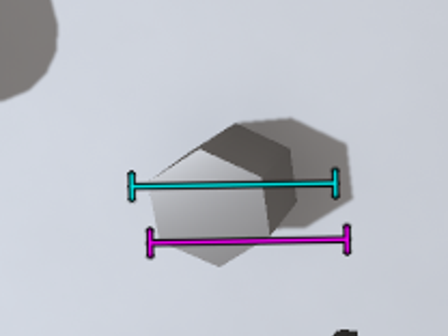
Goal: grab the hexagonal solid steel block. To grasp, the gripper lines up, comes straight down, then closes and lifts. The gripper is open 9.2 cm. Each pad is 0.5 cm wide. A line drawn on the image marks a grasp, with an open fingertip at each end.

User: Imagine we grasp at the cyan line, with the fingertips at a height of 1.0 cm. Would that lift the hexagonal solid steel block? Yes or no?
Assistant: Yes
